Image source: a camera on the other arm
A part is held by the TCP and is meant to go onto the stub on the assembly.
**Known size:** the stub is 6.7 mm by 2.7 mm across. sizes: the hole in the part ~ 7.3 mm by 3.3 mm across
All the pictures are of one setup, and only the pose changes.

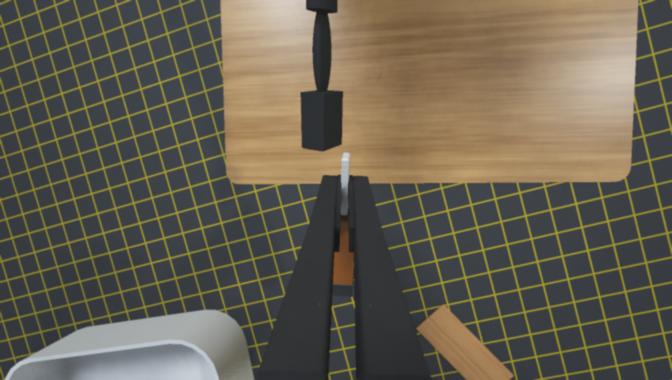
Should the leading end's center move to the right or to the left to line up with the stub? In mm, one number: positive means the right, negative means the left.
9.1
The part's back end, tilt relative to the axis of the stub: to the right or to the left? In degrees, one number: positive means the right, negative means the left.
0.3
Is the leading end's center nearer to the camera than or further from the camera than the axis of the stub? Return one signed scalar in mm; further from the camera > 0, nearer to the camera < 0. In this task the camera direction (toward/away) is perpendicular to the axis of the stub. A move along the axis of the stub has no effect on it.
1.6
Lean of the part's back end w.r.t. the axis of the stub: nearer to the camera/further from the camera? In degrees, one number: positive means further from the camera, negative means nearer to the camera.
8.6
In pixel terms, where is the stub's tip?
(345, 155)
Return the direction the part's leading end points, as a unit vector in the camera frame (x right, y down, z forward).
[-0.01, 0.93, 0.36]

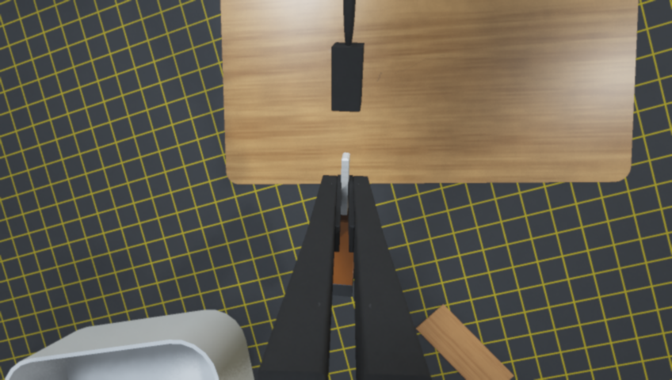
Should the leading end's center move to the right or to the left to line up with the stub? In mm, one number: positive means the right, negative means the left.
0.0
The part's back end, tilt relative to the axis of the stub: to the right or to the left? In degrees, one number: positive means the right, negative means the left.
0.0
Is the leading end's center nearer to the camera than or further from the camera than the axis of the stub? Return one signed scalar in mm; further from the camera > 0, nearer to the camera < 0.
0.0
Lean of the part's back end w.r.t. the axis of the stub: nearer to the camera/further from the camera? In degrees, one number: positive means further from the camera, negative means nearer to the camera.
0.0
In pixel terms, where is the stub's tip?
(345, 155)
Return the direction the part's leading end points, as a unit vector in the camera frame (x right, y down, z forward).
[-0.01, 0.87, 0.49]

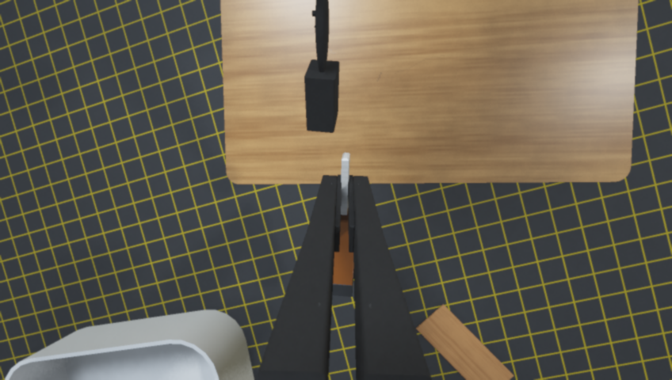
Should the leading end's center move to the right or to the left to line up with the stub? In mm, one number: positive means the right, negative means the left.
8.8
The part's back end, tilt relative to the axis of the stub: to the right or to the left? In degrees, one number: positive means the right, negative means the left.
0.8
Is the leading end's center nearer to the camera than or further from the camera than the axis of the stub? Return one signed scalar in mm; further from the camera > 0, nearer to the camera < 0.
2.2
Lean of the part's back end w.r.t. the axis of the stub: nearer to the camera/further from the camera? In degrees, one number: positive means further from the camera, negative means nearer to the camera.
-14.8
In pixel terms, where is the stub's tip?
(345, 155)
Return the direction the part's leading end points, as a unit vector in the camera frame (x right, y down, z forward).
[-0.02, 0.72, 0.70]

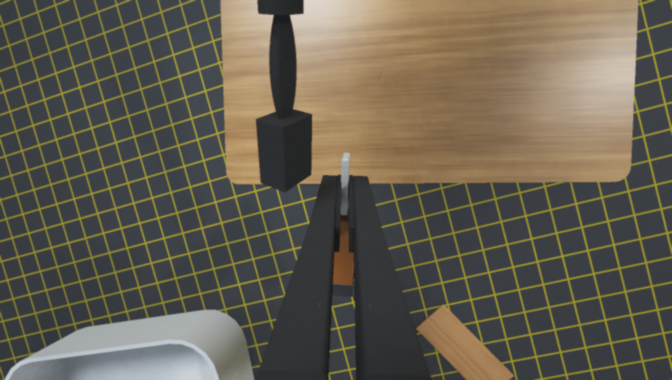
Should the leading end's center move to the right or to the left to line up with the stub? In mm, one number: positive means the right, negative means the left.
20.6
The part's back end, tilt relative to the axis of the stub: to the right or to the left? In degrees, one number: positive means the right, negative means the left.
2.3
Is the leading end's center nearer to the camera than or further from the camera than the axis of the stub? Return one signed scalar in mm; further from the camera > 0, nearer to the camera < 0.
-24.6
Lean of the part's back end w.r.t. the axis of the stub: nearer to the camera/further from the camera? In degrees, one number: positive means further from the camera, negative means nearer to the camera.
-1.8
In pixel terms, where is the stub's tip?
(345, 155)
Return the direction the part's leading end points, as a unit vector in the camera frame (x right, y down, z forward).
[-0.05, 0.85, 0.52]

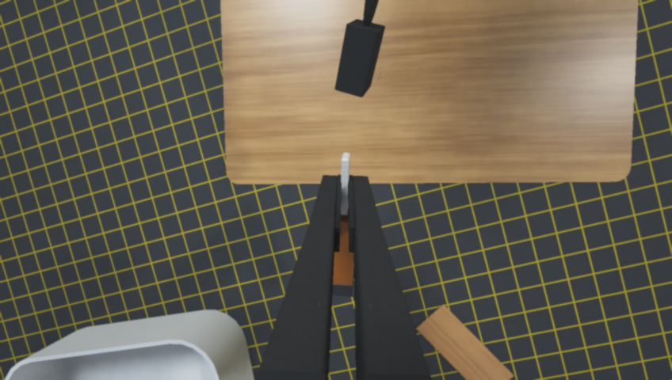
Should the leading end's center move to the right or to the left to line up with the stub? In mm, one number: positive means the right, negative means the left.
-2.0
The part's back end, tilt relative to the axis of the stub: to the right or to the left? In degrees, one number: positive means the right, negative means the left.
10.1
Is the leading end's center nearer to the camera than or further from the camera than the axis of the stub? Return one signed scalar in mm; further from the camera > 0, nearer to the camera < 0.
-0.1
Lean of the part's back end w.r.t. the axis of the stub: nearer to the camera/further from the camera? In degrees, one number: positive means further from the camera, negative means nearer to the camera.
-6.2
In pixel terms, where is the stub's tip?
(345, 155)
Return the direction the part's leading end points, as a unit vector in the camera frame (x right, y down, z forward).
[-0.18, 0.79, 0.58]

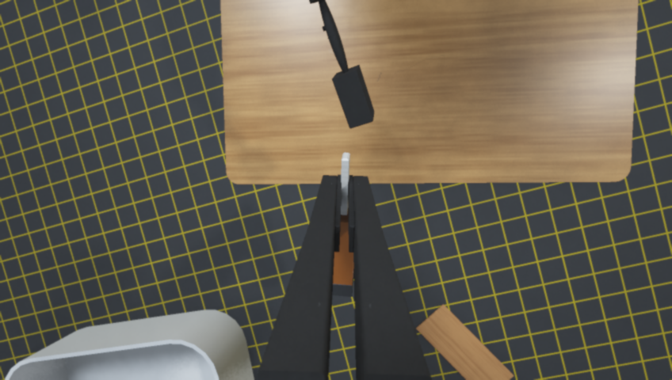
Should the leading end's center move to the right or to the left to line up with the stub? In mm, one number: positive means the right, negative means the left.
-6.1
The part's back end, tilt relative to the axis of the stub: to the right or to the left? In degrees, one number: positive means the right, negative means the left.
-21.1
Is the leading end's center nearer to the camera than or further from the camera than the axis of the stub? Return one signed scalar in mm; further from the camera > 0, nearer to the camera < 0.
15.8
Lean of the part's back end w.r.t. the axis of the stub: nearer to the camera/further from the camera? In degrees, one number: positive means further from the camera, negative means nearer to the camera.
2.5
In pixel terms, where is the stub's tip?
(345, 155)
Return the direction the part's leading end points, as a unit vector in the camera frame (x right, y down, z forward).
[0.35, 0.84, 0.41]

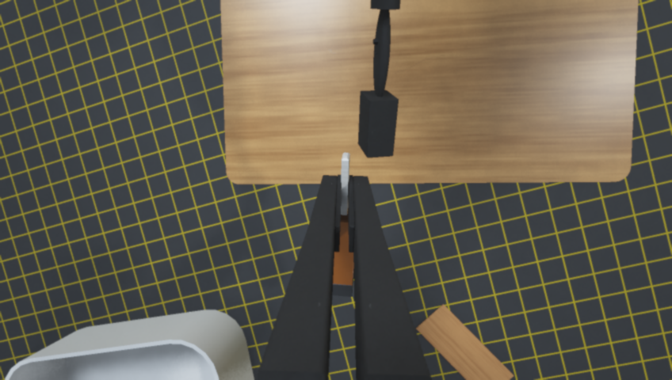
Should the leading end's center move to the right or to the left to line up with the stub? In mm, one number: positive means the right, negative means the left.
-10.9
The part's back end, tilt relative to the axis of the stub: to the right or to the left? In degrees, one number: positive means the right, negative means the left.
0.0
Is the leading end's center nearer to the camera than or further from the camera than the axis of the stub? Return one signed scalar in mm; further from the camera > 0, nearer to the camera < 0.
-1.8
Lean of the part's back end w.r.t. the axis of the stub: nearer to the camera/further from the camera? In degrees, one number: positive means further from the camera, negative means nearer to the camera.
0.0
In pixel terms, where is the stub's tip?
(345, 155)
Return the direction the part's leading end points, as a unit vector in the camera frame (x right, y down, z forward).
[-0.01, 0.87, 0.49]

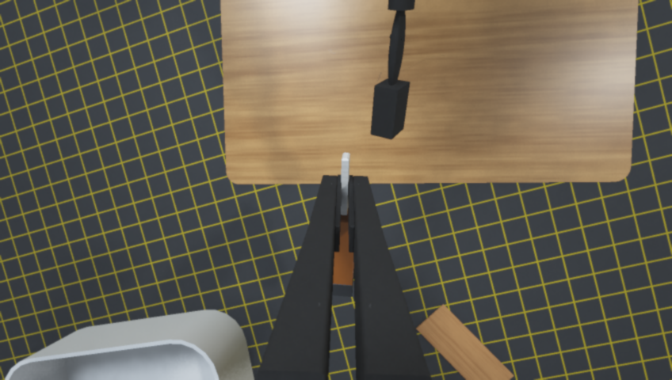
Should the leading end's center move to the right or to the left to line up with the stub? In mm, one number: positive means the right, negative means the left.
-16.1
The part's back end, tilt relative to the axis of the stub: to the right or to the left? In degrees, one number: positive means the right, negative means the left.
1.2
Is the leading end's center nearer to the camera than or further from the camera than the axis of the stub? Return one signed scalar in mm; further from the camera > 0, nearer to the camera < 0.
19.9
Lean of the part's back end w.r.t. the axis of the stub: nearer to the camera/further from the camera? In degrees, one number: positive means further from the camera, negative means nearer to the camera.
-3.1
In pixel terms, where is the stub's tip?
(345, 155)
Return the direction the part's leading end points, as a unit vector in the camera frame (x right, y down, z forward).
[-0.02, 0.84, 0.54]
